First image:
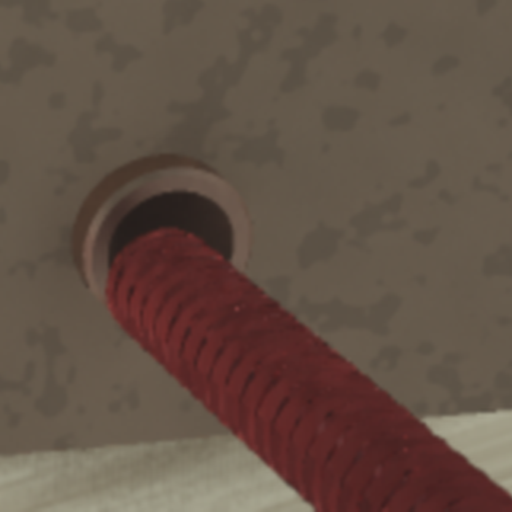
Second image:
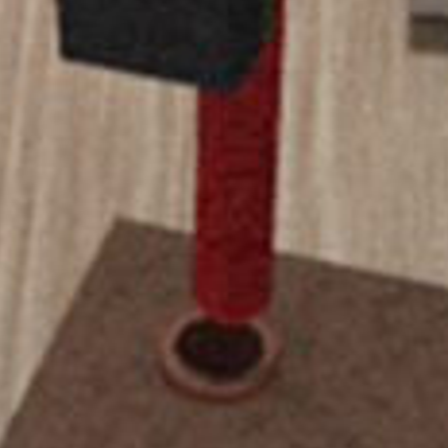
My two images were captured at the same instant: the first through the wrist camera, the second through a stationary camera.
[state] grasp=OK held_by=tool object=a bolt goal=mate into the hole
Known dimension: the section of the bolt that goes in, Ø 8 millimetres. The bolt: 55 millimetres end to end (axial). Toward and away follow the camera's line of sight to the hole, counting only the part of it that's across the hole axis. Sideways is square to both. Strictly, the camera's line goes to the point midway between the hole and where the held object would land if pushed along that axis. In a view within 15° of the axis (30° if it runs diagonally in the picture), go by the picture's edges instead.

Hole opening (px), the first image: [170, 250]
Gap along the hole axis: 4 mm
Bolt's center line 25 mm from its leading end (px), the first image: [394, 490]
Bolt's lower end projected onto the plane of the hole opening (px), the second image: [231, 327]
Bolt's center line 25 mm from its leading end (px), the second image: [238, 108]
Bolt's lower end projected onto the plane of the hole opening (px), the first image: [130, 249]
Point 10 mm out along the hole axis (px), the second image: [220, 268]
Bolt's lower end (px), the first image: [157, 280]
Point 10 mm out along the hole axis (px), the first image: [240, 327]
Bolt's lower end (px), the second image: [231, 295]
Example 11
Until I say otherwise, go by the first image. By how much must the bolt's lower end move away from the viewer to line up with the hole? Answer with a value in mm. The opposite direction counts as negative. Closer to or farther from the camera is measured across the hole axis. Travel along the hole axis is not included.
2
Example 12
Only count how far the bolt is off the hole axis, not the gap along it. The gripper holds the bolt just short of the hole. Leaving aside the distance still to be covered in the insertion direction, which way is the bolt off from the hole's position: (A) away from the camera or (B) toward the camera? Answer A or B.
B
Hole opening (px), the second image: [219, 345]
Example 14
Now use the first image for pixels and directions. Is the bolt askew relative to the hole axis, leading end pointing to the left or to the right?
Left
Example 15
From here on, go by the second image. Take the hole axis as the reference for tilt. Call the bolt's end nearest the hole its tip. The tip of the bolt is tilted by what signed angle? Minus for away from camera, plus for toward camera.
-5°
